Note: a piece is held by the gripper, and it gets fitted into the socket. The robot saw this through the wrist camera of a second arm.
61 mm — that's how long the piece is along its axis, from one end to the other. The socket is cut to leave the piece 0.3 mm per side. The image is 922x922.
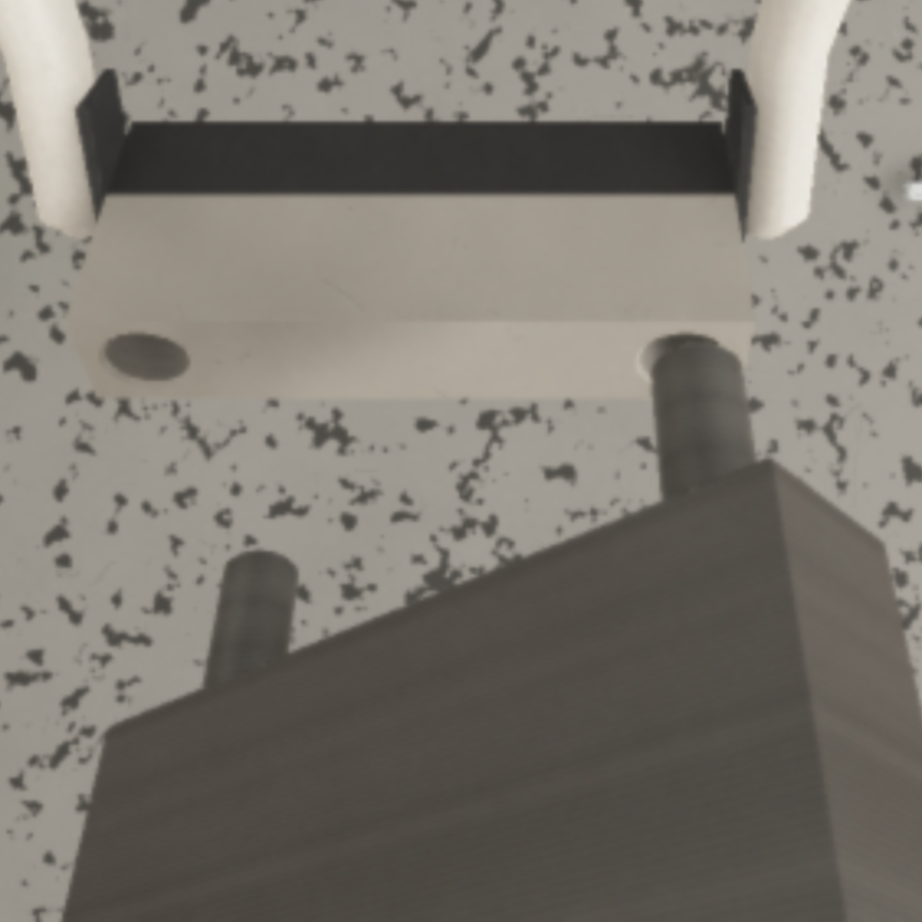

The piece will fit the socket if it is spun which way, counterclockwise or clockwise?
clockwise
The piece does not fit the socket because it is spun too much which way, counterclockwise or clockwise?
counterclockwise
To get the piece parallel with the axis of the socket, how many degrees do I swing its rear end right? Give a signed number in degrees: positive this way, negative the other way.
0
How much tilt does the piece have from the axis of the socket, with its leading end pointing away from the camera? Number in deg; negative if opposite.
0
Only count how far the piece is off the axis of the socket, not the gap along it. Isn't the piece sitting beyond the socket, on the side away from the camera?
No
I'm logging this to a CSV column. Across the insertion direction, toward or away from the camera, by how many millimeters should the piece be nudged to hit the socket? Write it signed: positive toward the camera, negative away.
-0.8
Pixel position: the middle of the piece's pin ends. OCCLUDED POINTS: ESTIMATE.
(456, 475)
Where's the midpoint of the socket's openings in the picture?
(414, 361)
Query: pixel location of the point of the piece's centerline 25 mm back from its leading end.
(439, 831)
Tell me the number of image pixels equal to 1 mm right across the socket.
11.9
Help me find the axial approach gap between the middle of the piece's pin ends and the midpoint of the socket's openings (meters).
0.0110 m
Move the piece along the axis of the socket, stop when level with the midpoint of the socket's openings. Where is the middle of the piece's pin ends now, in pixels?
(461, 358)
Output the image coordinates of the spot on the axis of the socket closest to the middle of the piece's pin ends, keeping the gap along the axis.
(404, 478)
